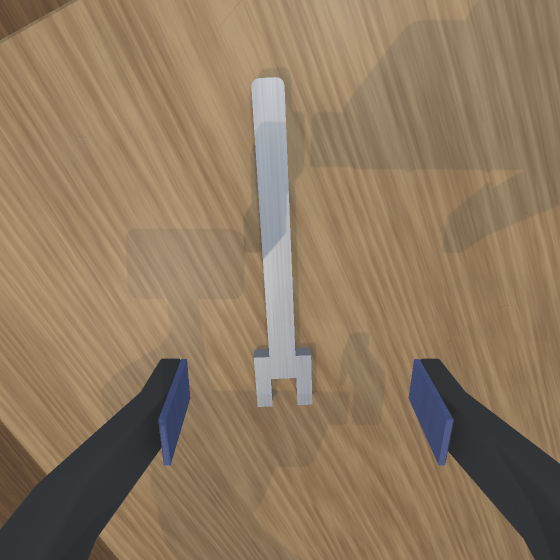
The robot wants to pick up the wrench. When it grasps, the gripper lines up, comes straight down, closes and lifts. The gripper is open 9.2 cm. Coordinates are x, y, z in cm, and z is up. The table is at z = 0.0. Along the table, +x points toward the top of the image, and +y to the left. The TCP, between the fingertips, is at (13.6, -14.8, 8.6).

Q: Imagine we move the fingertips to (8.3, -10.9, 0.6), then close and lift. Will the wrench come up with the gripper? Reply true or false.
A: false

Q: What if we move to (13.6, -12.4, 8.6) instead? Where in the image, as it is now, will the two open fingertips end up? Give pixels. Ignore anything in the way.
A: (130, 378) and (352, 379)

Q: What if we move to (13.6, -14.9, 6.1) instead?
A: (201, 347) and (397, 347)

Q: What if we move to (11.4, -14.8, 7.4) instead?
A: (197, 403) and (398, 403)

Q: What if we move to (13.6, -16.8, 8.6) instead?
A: (237, 378) and (458, 378)
